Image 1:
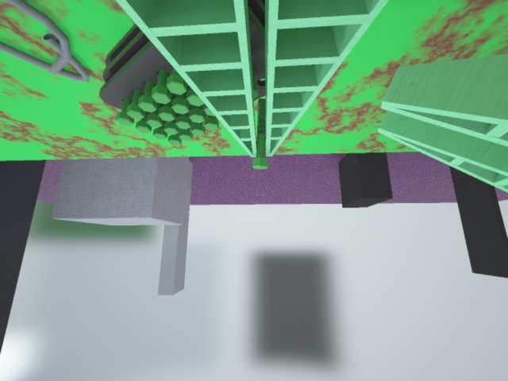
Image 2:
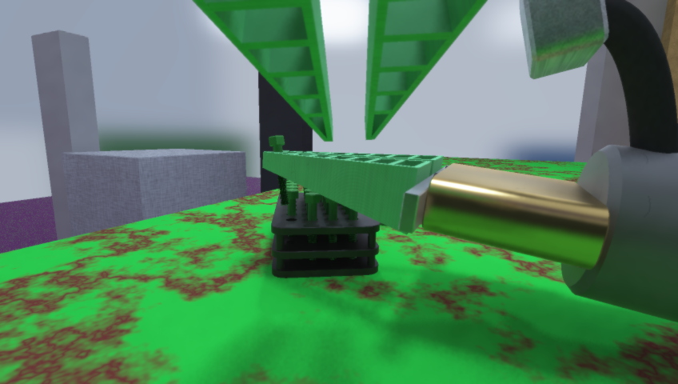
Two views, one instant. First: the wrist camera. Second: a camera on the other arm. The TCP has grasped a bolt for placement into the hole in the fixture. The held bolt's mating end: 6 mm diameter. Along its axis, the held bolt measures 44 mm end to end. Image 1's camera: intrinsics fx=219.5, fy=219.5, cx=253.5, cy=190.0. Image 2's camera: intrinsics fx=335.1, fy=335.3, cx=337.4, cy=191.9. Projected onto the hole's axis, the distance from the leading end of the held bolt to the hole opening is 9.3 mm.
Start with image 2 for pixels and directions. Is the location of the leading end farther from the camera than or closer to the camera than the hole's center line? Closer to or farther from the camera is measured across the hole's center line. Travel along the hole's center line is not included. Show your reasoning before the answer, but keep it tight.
Image 2: leading end at (285, 204), hole at (291, 219)
Image 1: leading end at (262, 100), hole at (262, 82)
Let g be the gap along the axis, d the offset away from image 2's camera, and s the offset to the right in image 2
s ≈ -4.0 mm
In image 2 it looks 9.7 mm out along the axis: 0.97 g + 0.25 d = 9.7
In image 1 it looks 0.0 mm across the axis (right is positive): -0.82 d - 0.57 s = 0.0
Solving: g = 9.3 mm, d = 2.8 mm
=> farther
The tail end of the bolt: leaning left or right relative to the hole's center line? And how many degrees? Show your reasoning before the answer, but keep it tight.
Leading end at (285, 204)
30 mm back along its center line: (278, 158)
If it were straight, that would be at (284, 157)
The difference has a component of 5.6 px left
At about 1.6 px/mm, that's 5.6 / 1.6 = 3.5 mm
Its tail end leans asin(3.5 / 30) = 7° that way, so its leading end points right
=> left, 7°
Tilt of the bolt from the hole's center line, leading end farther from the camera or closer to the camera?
closer
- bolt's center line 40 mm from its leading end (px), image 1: (260, 161)
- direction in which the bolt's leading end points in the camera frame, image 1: [0.03, -1.00, 0.06]
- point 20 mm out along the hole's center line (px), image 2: (291, 188)
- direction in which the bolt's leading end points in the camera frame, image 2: [0.12, 0.99, 0.06]
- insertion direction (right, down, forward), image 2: [-0.02, 0.99, 0.17]
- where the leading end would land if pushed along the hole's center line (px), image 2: (285, 218)
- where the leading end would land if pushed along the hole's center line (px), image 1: (262, 87)
